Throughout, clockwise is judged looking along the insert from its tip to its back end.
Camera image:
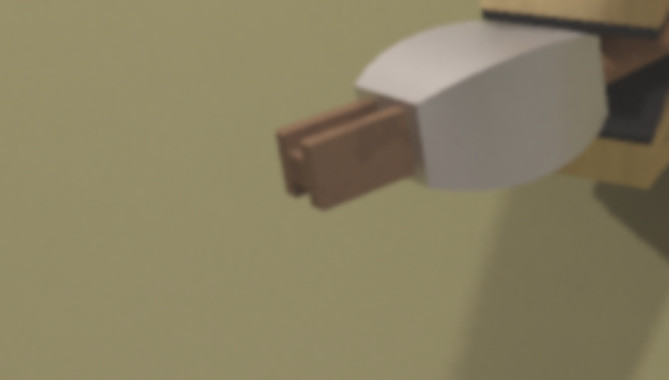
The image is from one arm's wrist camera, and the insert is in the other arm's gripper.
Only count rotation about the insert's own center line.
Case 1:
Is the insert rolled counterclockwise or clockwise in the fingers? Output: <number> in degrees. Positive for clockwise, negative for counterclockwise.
-11
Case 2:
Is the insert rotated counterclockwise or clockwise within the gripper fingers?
counterclockwise
